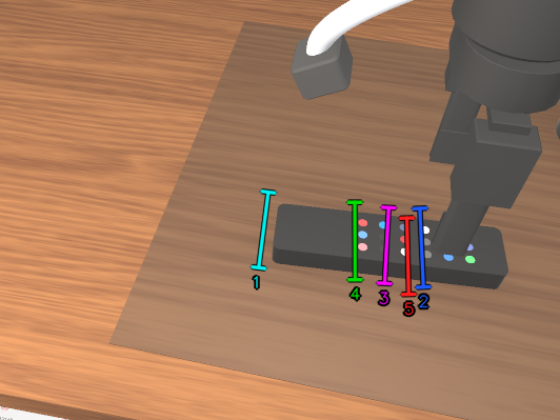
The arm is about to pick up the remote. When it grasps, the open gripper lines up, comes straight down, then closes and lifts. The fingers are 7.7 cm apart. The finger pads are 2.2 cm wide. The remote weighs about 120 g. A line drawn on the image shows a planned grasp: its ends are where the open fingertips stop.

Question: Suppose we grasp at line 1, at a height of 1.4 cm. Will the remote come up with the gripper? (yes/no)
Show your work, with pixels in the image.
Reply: Open fingertips: (258, 267) and (268, 192)
Way in: clear.
The fingers overlap it by 0.5 cm from their tips.
They meet a corner or a slope.
That's too steep for friction to hold.
Answer: no
